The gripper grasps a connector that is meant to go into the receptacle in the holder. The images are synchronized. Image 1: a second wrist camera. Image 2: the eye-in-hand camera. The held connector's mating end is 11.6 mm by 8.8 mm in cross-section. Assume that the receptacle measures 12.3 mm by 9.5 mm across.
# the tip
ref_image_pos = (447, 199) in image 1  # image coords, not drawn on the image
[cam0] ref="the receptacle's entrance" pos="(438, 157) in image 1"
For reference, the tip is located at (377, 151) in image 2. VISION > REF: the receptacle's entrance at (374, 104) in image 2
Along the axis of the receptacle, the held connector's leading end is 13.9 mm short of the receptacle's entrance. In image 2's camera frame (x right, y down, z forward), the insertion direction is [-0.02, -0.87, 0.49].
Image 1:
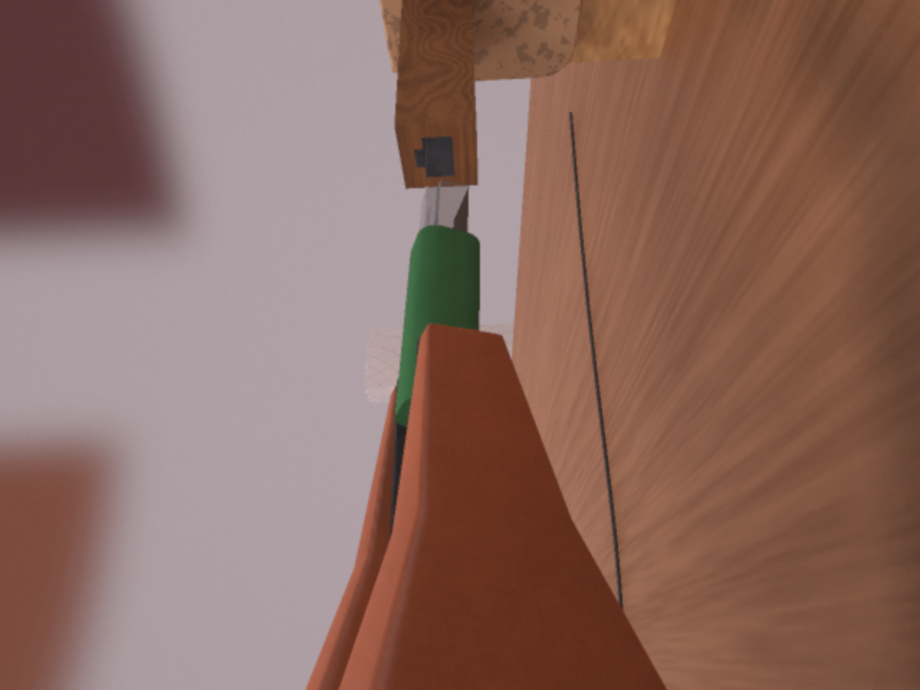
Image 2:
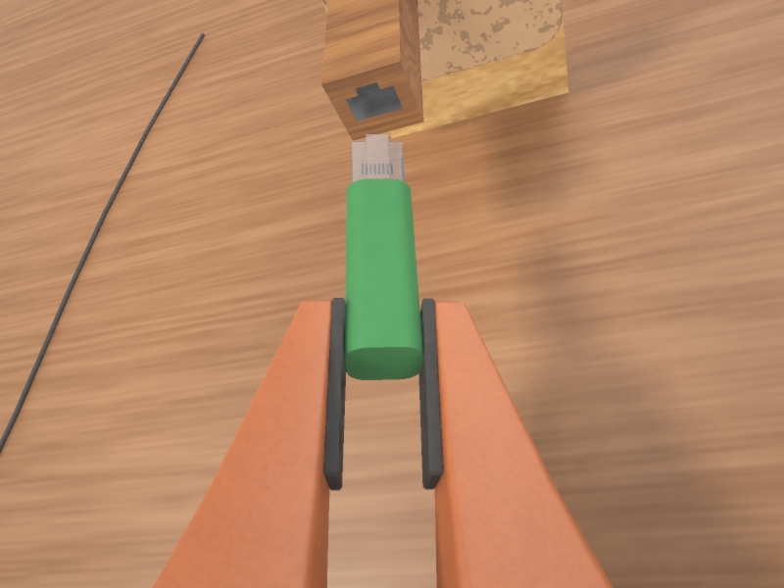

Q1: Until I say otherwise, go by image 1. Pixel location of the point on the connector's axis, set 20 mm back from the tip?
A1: (443, 266)
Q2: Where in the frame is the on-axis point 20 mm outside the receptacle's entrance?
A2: (438, 219)
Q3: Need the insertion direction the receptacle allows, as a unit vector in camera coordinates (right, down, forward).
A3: [-0.02, -0.87, 0.49]
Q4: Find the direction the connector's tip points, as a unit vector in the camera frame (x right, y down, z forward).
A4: [0.03, -0.85, 0.53]
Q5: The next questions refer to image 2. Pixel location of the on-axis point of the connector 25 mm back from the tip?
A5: (379, 235)
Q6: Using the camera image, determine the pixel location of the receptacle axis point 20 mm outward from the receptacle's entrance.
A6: (374, 165)
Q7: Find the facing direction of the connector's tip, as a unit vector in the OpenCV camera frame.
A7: [-0.05, -0.84, 0.54]
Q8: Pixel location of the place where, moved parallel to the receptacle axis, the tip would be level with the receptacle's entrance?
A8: (377, 110)
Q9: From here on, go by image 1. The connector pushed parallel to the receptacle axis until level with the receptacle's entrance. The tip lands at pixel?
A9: (447, 157)
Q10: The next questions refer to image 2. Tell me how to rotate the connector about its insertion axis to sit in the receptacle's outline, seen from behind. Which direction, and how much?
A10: Counterclockwise, 21 degrees
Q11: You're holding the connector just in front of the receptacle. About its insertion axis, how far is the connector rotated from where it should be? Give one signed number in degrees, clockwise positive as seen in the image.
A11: +21°
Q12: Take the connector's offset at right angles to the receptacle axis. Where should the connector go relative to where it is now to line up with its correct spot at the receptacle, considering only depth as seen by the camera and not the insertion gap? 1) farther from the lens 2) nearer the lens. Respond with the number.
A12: 2
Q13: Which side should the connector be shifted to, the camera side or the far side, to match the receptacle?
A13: The camera side, 1.9 mm.
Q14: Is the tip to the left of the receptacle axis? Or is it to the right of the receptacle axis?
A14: Right
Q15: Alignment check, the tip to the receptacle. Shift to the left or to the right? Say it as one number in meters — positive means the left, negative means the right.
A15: +0.0007
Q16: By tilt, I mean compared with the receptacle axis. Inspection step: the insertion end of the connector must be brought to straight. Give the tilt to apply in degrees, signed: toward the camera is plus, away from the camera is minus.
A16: 3°
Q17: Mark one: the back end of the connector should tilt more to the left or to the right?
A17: left
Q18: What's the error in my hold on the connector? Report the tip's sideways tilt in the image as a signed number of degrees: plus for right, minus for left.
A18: -2°
